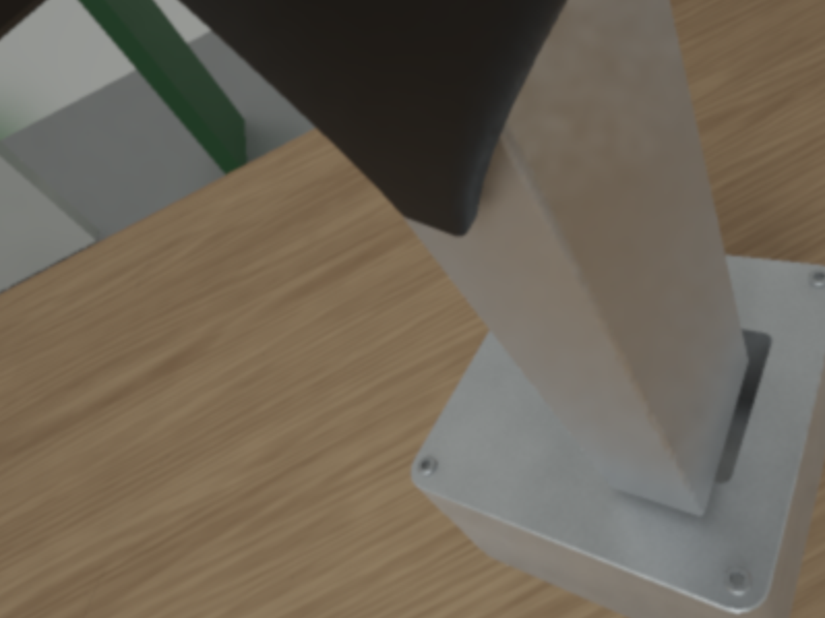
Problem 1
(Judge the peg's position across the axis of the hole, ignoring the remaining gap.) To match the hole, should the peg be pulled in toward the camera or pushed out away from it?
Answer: Pushed out
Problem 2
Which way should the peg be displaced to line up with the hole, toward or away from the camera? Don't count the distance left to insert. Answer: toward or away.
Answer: away
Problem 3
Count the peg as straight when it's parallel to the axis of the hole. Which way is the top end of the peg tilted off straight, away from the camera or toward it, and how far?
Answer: Toward the camera, 5 degrees
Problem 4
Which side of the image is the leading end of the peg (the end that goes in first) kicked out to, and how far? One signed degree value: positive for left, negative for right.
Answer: -3°
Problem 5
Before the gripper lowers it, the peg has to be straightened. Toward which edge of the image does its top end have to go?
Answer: Right
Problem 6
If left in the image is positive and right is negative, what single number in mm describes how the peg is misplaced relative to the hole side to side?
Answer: +6 mm
